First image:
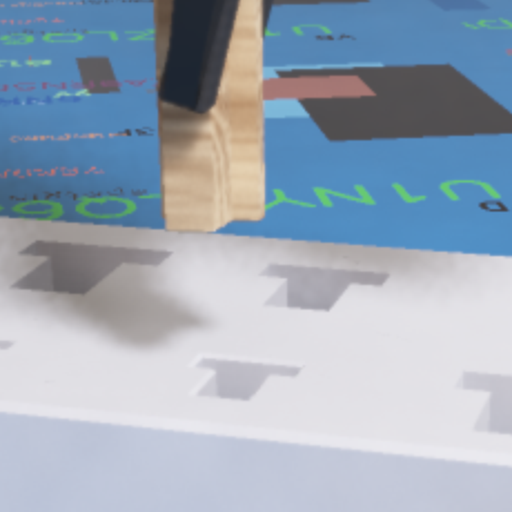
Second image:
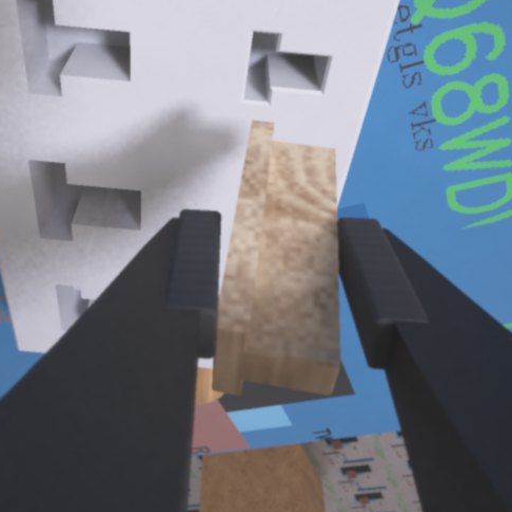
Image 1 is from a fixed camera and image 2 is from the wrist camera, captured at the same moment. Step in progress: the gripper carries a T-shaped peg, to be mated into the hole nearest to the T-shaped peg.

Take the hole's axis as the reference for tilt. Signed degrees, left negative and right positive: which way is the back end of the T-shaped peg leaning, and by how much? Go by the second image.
-7°
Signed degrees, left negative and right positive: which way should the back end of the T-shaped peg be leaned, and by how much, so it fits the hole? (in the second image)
+7°
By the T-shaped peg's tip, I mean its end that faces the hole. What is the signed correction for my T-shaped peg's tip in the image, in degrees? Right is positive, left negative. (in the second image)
-7°
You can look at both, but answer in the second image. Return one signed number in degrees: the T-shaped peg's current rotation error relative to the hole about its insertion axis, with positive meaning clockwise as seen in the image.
-3
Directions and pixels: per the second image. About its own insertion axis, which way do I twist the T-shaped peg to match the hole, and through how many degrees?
Clockwise, through 3 degrees.
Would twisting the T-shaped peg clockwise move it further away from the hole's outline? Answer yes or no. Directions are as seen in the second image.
No
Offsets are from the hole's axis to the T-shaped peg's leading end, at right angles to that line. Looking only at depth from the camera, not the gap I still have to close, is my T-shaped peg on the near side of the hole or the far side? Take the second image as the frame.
It's on the far side.
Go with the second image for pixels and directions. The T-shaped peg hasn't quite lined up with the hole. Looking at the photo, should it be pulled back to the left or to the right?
It should be pulled back to the right.
